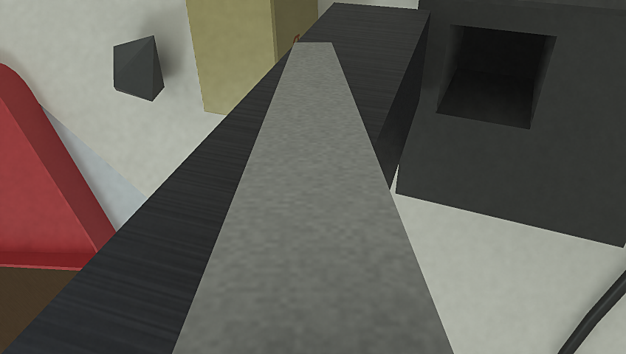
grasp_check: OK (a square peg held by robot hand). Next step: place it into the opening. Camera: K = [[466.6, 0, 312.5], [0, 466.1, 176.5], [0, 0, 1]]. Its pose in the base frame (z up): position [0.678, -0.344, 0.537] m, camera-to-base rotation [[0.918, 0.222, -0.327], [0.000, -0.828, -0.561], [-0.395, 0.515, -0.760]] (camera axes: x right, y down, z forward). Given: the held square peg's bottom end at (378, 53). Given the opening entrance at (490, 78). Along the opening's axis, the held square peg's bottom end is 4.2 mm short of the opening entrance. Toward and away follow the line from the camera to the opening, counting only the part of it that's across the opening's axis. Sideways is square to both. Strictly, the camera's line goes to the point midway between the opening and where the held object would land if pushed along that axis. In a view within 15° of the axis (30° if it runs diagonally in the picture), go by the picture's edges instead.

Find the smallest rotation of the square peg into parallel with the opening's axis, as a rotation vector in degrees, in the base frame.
[-4, -5, 0]
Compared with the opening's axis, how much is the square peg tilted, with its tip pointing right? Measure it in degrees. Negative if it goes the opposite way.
-5.6
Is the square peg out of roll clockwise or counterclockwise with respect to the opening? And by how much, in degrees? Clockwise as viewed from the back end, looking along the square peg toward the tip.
0.0°
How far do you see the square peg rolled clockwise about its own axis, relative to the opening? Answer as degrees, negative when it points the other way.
0.0
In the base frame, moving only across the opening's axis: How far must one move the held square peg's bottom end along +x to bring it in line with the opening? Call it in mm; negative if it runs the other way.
+25.0
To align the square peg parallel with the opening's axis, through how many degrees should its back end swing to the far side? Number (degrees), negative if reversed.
-1.7
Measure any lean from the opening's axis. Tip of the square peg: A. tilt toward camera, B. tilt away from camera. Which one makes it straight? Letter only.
B
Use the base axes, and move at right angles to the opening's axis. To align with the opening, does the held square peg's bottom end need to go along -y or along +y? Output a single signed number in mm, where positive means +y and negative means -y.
-3.6
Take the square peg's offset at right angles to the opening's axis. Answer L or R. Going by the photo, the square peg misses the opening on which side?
L
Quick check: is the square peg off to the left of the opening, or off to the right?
It's off to the left.
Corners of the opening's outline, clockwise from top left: (450, 24), (557, 36), (529, 129), (435, 113)
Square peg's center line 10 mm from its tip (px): (368, 71)
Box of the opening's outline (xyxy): [435, 24, 557, 129]
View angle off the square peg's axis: 25.0°
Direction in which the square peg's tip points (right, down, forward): [0.32, -0.58, 0.75]
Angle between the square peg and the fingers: 19.1°
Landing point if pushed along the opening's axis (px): (383, 47)
